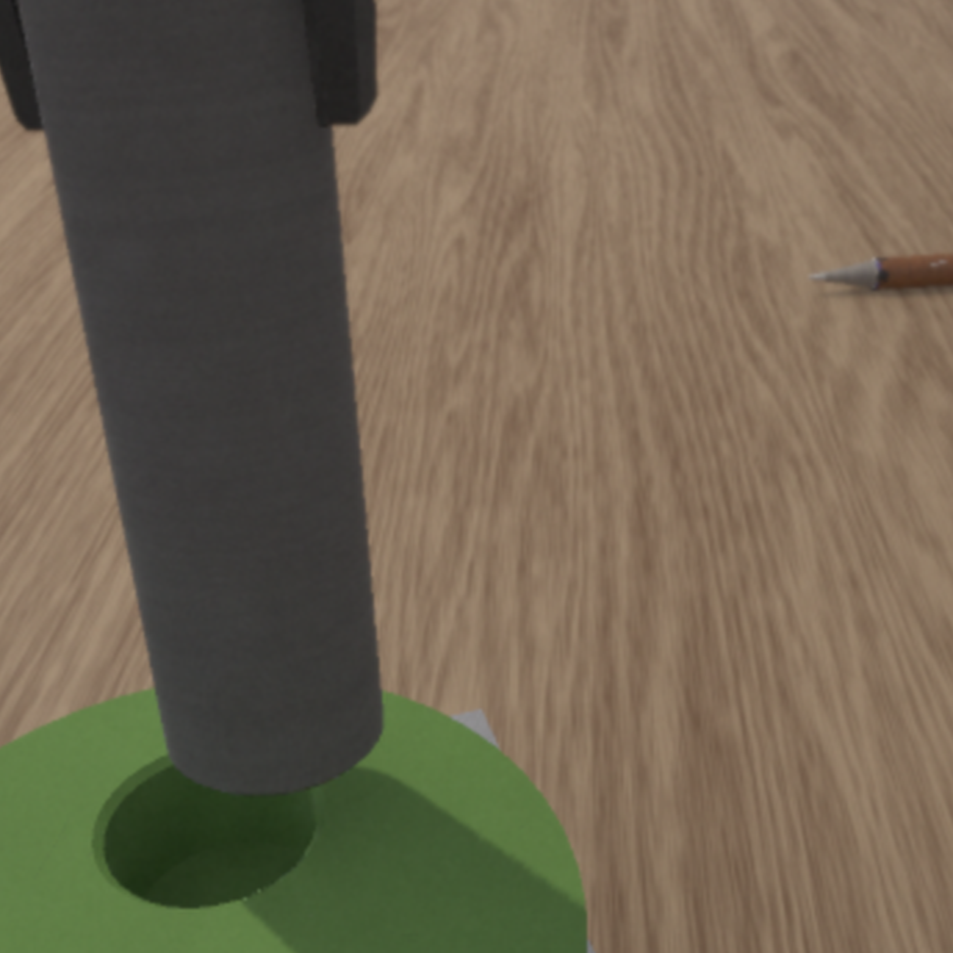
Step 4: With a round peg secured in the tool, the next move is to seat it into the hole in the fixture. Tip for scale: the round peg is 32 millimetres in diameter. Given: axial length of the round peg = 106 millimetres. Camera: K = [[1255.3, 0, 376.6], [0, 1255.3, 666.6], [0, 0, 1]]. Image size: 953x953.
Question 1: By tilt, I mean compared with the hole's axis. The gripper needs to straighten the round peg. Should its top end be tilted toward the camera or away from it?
toward
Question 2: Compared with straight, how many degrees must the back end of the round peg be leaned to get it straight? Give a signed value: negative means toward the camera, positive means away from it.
-6°
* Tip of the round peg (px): (276, 738)
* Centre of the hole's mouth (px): (208, 819)
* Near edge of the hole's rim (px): (223, 897)
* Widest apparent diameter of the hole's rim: 219 px
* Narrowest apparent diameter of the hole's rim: 148 px
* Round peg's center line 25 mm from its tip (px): (255, 588)
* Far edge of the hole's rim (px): (196, 750)
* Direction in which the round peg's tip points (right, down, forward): [0.08, 0.85, 0.52]
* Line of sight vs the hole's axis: 47°
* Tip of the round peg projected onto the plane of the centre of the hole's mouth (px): (289, 802)
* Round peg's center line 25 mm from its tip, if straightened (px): (249, 599)
